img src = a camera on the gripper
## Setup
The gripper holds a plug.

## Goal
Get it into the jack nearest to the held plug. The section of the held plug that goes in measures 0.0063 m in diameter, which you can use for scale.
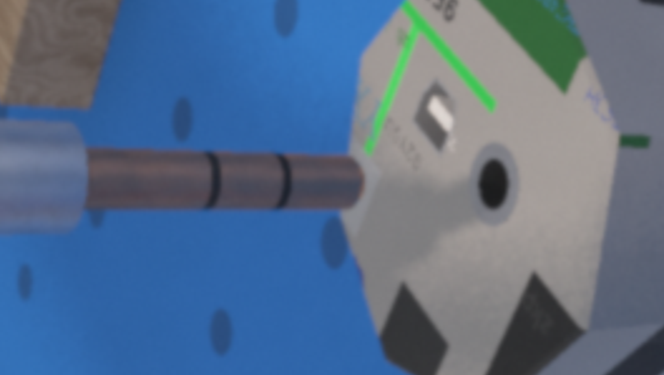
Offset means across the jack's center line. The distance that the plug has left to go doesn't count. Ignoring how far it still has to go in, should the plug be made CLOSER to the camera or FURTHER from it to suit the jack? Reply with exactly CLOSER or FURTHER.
FURTHER

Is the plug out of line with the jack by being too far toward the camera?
Yes

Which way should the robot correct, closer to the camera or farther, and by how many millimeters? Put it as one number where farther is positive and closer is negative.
+5 mm
